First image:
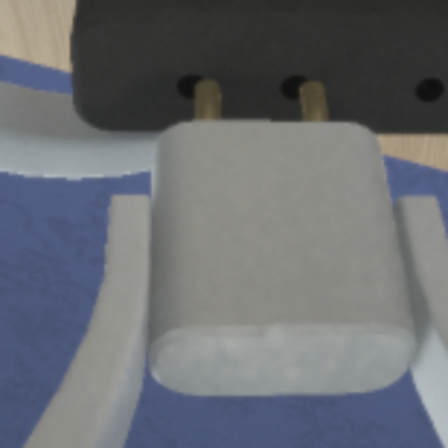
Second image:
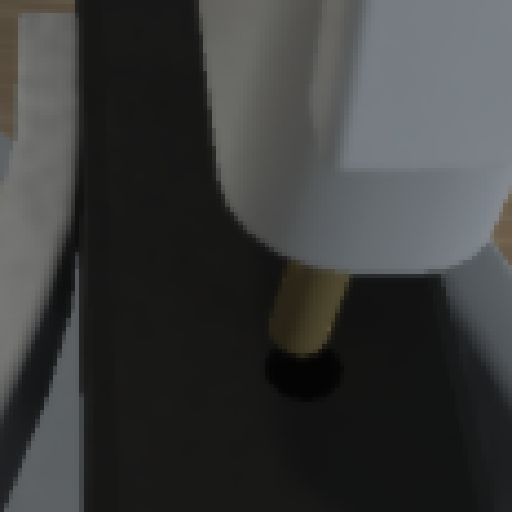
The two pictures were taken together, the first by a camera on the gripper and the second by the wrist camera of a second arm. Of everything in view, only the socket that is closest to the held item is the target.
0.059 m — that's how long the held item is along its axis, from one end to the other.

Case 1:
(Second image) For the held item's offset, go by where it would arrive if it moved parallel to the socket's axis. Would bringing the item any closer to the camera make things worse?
No
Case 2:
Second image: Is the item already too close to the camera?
No
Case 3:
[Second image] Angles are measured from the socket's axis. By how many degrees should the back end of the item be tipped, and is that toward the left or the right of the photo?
6°, toward the left.
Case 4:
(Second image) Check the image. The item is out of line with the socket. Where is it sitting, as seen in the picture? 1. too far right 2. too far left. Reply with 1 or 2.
2
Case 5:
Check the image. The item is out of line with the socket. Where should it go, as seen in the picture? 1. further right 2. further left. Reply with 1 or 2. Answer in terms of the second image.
1
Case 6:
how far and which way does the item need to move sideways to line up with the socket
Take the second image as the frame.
0.9 mm right
